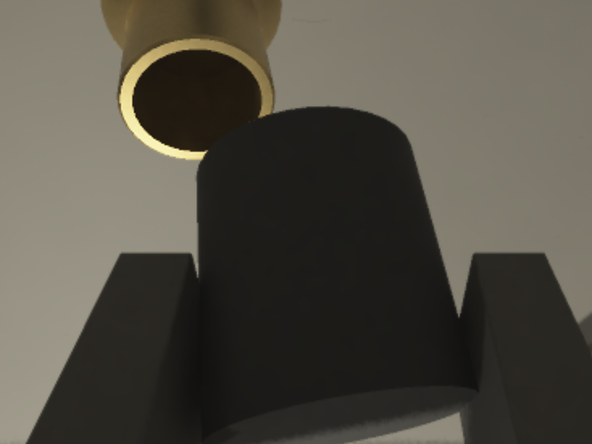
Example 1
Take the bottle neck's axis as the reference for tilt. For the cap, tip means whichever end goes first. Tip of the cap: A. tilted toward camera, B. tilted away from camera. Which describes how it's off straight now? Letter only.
A

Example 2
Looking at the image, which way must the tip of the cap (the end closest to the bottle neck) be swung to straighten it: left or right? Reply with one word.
left

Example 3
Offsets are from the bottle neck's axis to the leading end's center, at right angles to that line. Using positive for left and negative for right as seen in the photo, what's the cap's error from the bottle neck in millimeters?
-12 mm

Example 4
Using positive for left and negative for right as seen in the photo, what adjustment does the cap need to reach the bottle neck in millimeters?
+12 mm

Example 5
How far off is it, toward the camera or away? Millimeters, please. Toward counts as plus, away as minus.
-2 mm

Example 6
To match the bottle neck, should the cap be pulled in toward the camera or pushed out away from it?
Pulled in

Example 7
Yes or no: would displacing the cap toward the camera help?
Yes
